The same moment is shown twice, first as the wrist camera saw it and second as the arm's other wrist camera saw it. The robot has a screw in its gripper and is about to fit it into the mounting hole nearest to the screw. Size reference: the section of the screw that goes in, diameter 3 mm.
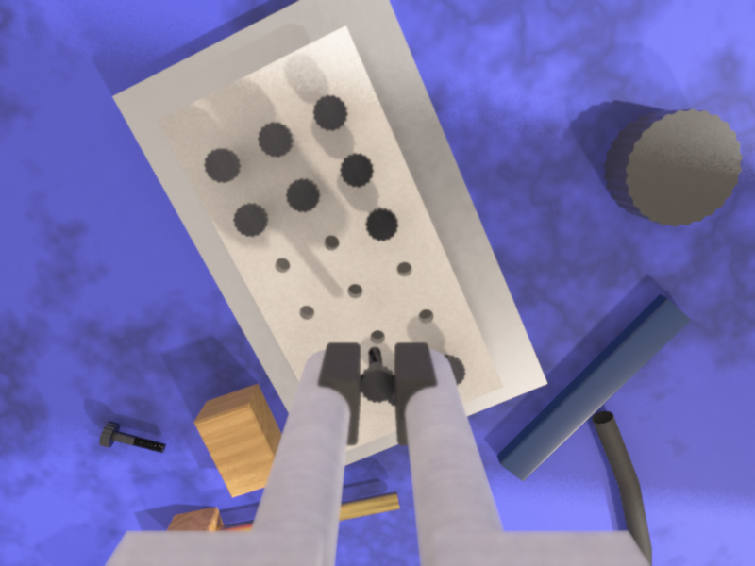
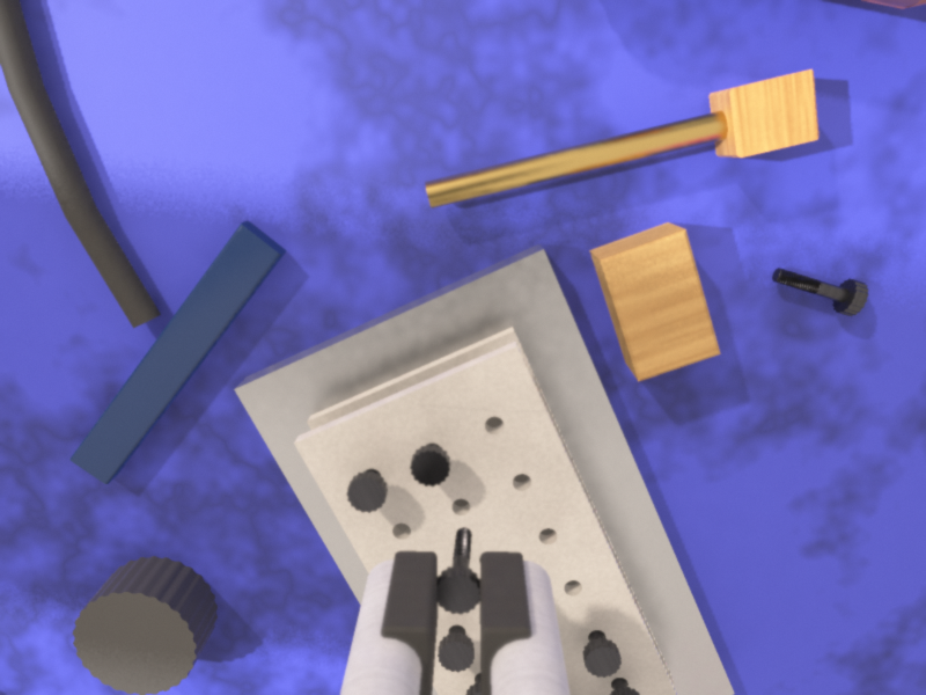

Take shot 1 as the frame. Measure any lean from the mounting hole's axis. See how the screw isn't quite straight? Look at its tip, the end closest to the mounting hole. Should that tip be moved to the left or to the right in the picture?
Right
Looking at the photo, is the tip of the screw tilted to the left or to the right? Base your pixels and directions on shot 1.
To the left.
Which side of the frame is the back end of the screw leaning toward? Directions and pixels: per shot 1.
Right
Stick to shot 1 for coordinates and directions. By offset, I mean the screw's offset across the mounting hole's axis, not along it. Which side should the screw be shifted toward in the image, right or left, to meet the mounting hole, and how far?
Right, 1 mm
